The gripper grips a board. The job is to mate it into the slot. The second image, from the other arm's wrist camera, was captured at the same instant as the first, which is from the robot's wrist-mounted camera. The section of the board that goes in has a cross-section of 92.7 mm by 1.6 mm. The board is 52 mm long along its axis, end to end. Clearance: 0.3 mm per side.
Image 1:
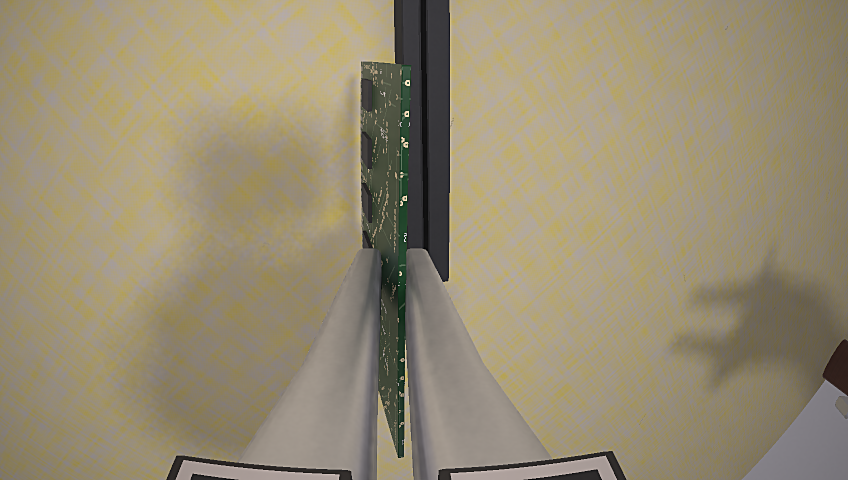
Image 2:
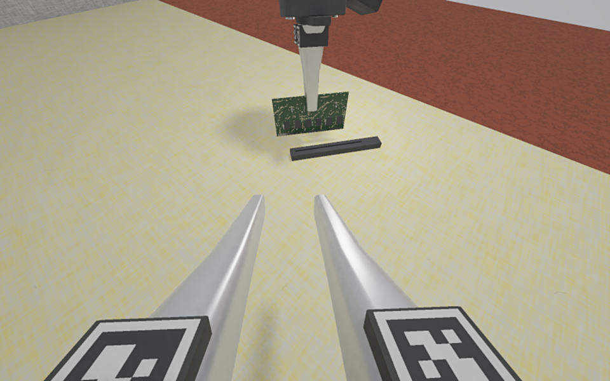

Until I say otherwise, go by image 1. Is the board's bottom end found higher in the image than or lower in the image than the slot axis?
Lower

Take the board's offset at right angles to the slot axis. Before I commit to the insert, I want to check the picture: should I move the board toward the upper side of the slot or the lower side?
Move it toward the upper side in the picture.

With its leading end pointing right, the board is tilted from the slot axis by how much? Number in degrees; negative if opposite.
3

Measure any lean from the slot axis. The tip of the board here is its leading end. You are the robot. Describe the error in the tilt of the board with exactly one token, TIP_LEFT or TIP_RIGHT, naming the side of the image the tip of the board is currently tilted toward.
TIP_RIGHT

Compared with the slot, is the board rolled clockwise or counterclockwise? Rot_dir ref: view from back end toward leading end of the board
Clockwise

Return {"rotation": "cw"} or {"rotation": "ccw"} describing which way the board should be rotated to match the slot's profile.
{"rotation": "ccw"}
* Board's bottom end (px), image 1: (364, 217)
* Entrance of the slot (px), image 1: (424, 138)
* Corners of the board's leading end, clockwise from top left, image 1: (360, 69), (366, 69), (369, 336), (365, 337)
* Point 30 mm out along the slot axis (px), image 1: (460, 158)
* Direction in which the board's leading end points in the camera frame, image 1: [-0.26, -0.40, 0.88]
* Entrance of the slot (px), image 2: (329, 146)
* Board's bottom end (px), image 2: (310, 132)
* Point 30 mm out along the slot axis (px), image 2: (331, 127)
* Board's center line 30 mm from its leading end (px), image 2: (310, 112)
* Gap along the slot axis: 8.8 mm
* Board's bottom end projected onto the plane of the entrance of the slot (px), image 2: (310, 137)
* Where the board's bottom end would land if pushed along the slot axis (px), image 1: (359, 208)

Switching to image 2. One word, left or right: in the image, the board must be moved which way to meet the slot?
right

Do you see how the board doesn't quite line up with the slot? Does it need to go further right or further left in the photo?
It needs to go further right.
